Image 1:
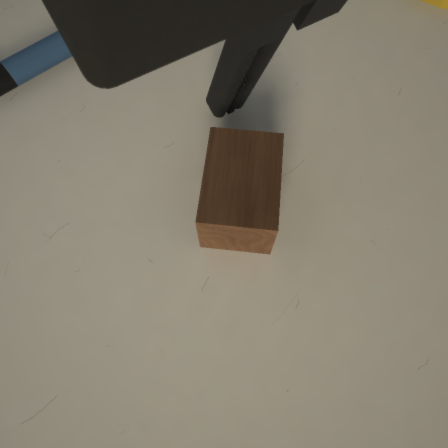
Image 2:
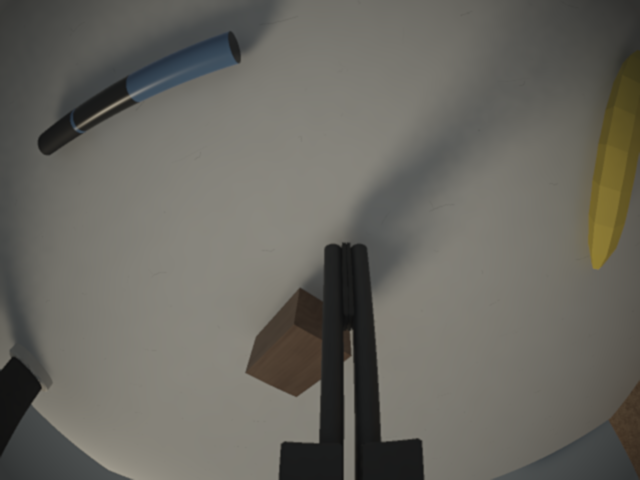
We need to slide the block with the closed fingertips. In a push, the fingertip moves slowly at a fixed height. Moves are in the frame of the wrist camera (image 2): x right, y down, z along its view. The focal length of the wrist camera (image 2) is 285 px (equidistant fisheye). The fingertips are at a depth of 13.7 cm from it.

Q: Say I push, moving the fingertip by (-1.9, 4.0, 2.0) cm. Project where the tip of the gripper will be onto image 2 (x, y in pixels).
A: (308, 321)

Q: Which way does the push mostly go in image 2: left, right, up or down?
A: down

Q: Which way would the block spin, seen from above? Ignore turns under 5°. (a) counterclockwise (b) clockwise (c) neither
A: c

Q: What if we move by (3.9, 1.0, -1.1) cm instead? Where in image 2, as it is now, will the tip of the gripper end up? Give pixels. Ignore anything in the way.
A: (429, 273)
